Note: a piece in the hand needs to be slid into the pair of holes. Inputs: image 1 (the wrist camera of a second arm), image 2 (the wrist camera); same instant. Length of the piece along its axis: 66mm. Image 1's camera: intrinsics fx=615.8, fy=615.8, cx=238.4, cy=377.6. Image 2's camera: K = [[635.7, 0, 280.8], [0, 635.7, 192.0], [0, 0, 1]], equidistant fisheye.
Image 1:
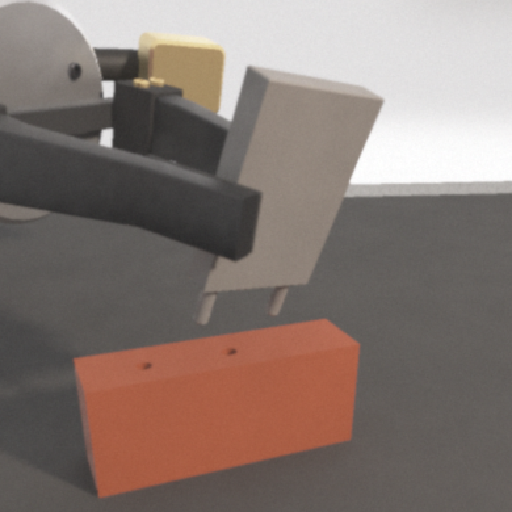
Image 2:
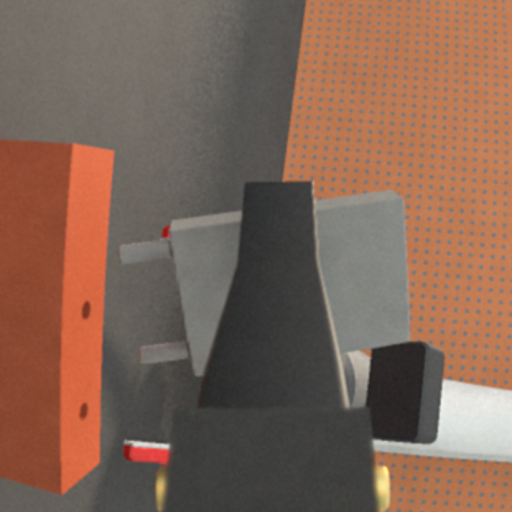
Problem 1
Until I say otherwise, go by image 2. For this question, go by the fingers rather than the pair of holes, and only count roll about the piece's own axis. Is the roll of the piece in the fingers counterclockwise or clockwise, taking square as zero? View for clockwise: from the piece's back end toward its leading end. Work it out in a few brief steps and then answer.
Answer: Across its leading end, its midline runs from (117, 246) to (141, 362)
Square in the fingers, that would run from (115, 260) to (141, 348)
So it's rolled about 23° clockwise
Answer: clockwise
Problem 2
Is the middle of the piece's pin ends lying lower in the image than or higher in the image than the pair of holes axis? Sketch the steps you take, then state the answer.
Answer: Leading end at (129, 307), pair of holes at (84, 362)
Gap along the axis ≈ 11.0 mm
Pushed straight in, it lands at (87, 300)
Its miss has a component of 61.2 px toward the top of the picture
Scale that way ≈ 4.12 px/mm
Offset = 61.2 / 4.12 = 14.9 mm
Answer: higher
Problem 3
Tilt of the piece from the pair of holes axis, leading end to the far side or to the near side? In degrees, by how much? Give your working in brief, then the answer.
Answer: If it were straight, the piece would be seen about 68° from end-on
It's seen about 81° from end-on
Its back end leans 81 - 68 = 13° to the far side, so its leading end points to the near side
Answer: near side, 13 degrees
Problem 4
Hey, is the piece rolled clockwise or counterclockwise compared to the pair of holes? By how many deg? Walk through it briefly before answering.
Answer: Across its leading end, its midline runs from (117, 246) to (141, 362)
Matched to the pair of holes, that would run from (119, 243) to (139, 368)
So it's rolled about 14° counterclockwise
Answer: counterclockwise, 14 degrees
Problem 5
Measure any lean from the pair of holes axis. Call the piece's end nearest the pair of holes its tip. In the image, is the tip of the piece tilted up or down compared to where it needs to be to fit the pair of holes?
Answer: down
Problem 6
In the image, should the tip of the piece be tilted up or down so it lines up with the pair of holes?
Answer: up
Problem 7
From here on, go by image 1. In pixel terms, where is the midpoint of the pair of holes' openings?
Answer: (187, 358)
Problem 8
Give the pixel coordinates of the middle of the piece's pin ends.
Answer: (236, 316)
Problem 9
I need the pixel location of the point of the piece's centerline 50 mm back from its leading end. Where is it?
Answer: (296, 149)
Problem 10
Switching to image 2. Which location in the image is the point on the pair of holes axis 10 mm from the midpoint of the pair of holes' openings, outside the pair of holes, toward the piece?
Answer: (121, 369)
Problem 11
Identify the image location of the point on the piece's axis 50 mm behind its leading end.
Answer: (339, 276)
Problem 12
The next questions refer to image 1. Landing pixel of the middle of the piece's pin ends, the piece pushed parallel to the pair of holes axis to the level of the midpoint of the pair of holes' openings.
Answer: (237, 351)
